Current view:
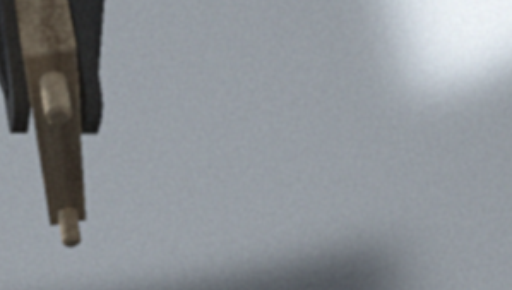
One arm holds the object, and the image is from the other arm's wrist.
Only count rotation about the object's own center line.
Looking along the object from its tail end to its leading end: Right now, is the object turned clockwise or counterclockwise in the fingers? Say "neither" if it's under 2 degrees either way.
clockwise

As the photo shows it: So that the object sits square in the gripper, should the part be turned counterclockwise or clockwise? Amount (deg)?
14 degrees clockwise
